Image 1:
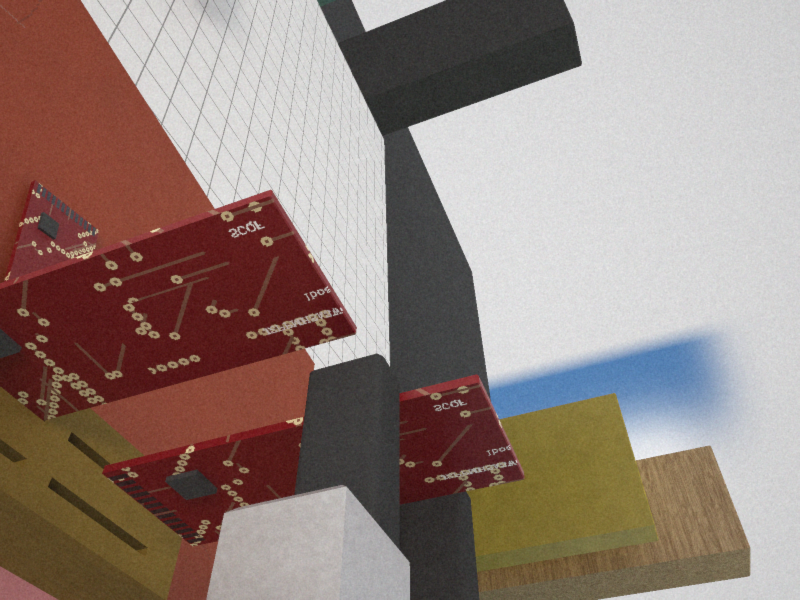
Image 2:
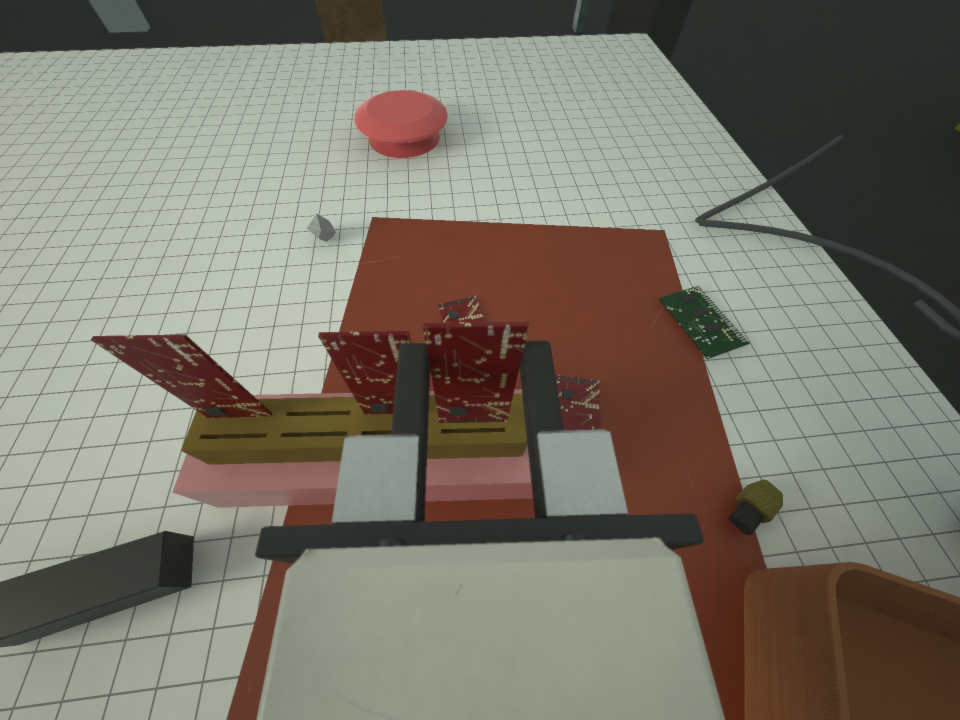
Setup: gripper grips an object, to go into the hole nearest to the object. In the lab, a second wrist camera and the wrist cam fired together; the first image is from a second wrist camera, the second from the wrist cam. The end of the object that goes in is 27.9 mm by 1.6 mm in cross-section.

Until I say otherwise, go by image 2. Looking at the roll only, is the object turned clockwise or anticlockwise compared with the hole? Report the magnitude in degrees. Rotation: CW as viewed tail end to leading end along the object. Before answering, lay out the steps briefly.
Across its leading end, its midline runs from [439, 421] to [507, 420]
Matched to the hole, that would run from [439, 421] to [507, 420]
So it's rolled about 0°
Answer: 0 degrees
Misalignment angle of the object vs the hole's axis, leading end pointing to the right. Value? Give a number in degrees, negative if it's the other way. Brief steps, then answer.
Leading end at [473, 420]
50 mm back along its center line: [475, 358]
If it were straight, that would be at [474, 358]
The difference has a component of 0.6 px to the right
At about 3.31 px/mm, that's 0.6 / 3.31 = 0.2 mm
Its tail end leans asin(0.2 / 50) = 0° that way
Answer: 0
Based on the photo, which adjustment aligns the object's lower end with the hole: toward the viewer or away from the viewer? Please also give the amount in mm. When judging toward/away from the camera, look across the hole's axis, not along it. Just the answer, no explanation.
0.0 mm
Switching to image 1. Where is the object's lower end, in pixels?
[150, 508]
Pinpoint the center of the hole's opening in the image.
[101, 519]
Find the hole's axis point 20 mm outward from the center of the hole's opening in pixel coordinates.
[192, 499]
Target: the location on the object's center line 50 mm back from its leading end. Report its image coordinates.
[402, 453]
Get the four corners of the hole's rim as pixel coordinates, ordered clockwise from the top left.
[52, 477], [148, 547], [145, 557], [47, 487]
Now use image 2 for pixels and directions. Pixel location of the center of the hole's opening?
[473, 430]
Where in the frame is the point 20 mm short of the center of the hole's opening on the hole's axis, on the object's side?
[473, 412]
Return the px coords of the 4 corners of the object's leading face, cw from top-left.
[439, 419], [506, 418], [507, 422], [439, 423]
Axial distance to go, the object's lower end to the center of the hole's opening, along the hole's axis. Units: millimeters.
11.1 mm
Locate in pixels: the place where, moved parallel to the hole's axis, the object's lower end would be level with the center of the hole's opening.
[473, 430]
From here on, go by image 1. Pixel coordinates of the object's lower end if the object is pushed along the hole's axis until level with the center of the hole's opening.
[101, 519]
